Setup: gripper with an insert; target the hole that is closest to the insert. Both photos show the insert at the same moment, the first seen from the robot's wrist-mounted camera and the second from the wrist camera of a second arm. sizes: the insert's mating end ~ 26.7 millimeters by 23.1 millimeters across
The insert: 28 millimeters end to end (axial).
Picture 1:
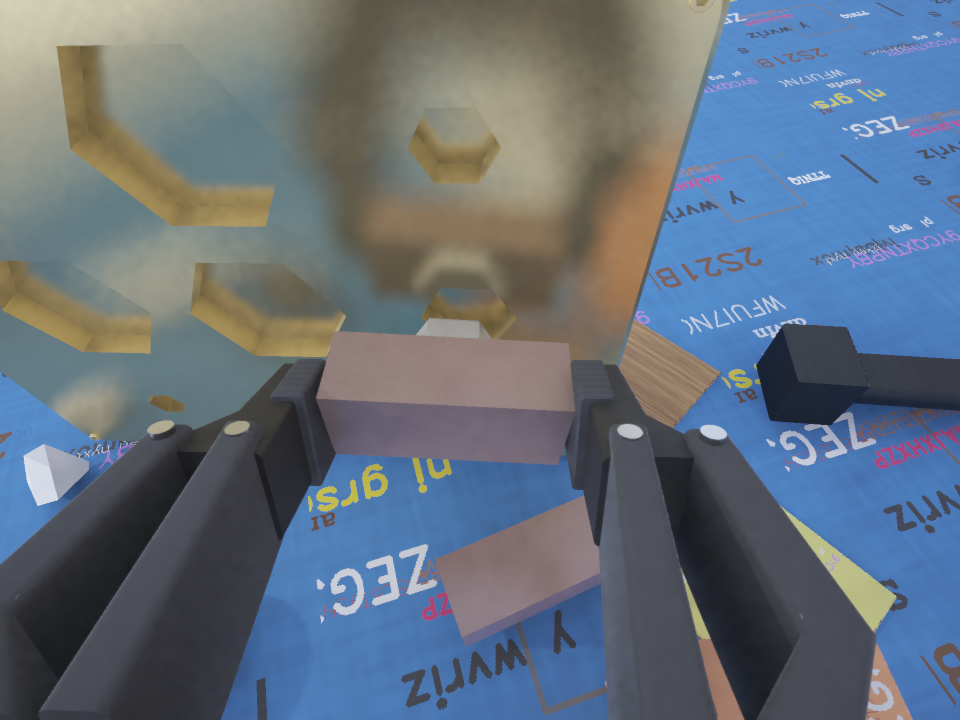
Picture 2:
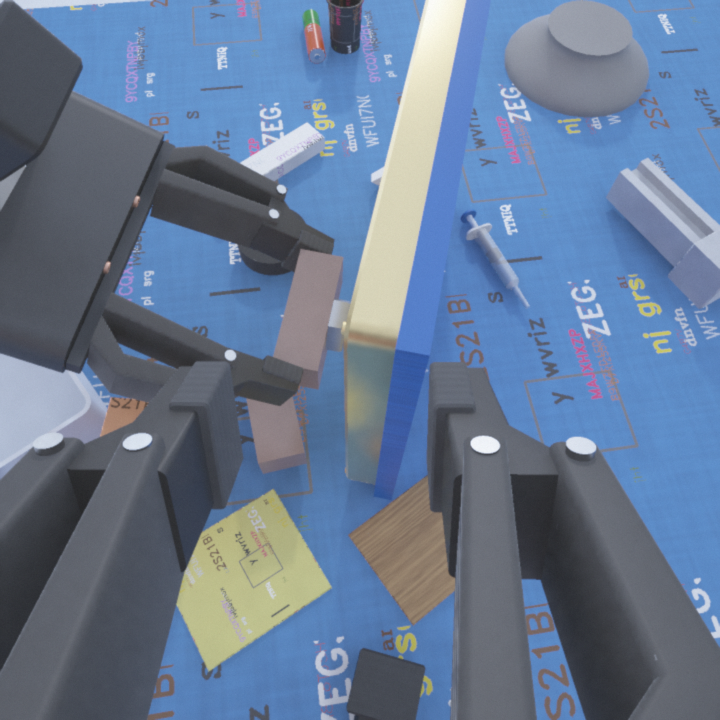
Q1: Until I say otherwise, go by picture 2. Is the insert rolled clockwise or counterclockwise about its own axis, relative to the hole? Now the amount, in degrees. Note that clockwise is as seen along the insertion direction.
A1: 4.5° clockwise

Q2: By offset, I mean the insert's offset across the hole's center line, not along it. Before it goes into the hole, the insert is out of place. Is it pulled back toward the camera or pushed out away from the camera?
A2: Pushed out

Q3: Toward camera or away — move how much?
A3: 2 mm toward the camera.
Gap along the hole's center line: 10 mm
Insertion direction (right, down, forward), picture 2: [0.98, 0.19, -0.06]
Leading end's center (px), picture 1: (453, 346)
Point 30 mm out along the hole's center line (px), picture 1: (460, 408)

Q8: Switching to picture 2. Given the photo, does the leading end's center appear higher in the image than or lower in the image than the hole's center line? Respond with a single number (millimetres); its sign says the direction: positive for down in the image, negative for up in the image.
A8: -3

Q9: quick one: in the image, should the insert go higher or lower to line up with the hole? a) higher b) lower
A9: b

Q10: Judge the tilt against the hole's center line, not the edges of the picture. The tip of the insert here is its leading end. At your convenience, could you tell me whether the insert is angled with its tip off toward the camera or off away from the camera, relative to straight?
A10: Away

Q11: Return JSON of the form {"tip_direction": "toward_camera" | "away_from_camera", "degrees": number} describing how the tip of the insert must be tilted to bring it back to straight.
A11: {"tip_direction": "toward_camera", "degrees": 3.0}
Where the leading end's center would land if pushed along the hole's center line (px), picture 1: (456, 320)
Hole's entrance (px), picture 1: (468, 318)
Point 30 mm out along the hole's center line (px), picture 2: (302, 323)
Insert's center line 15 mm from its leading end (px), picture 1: (450, 391)
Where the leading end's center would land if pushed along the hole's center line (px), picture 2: (367, 330)
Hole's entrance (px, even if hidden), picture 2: (365, 335)
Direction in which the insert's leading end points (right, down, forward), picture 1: [0.03, -0.78, 0.63]
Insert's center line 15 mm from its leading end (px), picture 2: (315, 320)
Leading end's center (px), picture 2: (346, 326)
